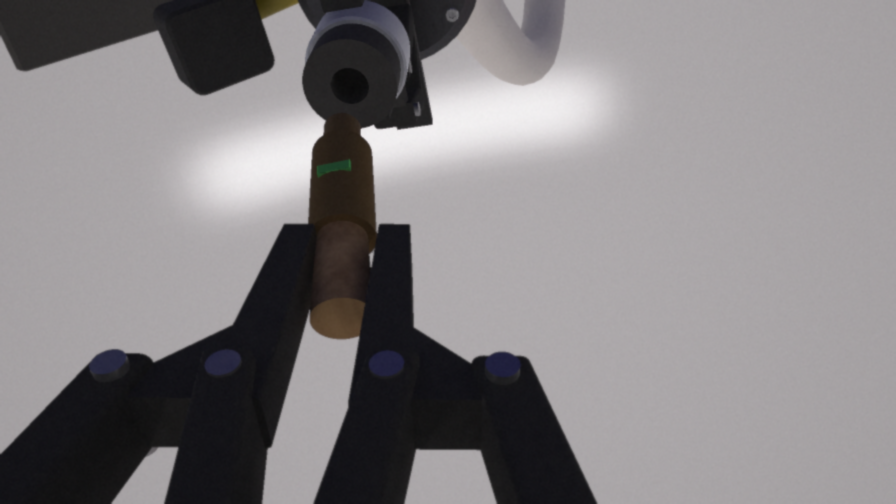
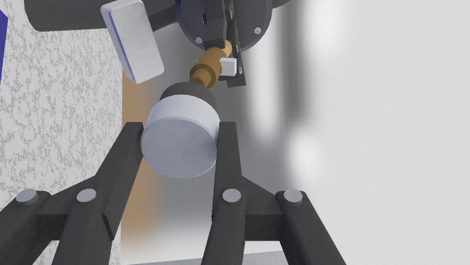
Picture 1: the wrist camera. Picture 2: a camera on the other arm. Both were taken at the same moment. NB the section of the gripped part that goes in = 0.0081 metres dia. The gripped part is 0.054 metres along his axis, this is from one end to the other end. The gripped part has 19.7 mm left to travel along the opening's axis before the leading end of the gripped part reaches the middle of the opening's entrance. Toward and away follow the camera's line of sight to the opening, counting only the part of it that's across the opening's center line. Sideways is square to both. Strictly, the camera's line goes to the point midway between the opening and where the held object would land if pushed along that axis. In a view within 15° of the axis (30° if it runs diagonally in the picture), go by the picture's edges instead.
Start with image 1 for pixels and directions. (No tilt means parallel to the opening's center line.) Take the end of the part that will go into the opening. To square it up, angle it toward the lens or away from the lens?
Away from the lens
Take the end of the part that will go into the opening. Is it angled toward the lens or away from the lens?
Toward the lens
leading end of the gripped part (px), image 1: [342, 126]
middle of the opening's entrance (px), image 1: [349, 86]
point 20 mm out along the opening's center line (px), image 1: [337, 123]
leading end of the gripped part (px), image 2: [196, 85]
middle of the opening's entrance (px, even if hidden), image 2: [188, 108]
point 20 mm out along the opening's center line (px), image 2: [194, 83]
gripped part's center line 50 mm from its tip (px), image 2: [221, 50]
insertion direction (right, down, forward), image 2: [-0.01, 0.58, -0.81]
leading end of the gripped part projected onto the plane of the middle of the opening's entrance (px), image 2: [191, 109]
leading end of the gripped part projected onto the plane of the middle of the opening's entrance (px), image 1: [354, 89]
